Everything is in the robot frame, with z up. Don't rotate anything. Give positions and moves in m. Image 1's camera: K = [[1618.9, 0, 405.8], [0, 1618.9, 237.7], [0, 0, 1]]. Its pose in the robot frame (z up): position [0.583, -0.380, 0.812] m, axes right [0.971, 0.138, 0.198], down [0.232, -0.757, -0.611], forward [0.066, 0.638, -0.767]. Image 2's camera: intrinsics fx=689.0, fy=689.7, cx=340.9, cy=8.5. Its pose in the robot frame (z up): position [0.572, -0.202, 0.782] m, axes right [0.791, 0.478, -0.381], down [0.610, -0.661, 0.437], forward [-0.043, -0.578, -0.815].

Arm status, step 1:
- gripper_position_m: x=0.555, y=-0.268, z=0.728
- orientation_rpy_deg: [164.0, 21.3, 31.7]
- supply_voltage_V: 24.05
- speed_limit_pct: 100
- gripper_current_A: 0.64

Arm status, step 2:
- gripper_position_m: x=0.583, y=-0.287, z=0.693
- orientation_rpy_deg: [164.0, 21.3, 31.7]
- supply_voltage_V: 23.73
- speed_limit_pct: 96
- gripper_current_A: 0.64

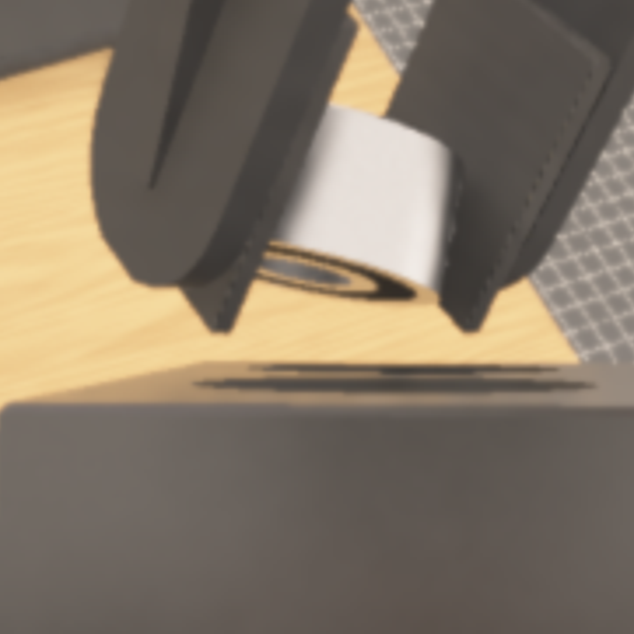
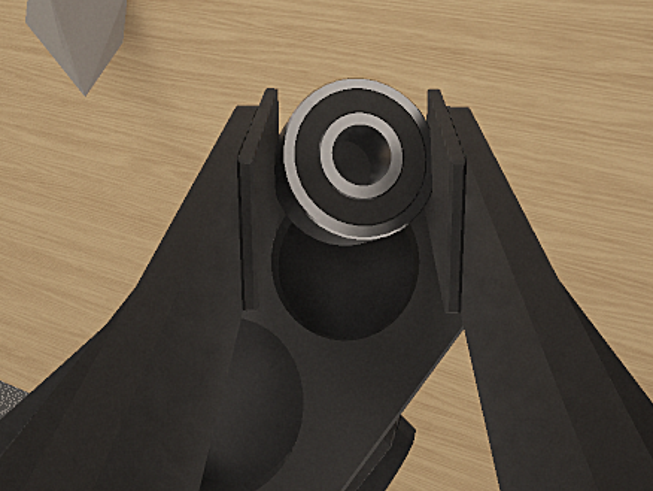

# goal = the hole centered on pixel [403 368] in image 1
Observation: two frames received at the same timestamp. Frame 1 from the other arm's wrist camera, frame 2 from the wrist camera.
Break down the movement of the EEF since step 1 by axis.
x=0.028, y=-0.019, z=-0.035
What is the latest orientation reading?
[164.0, 21.3, 31.7]
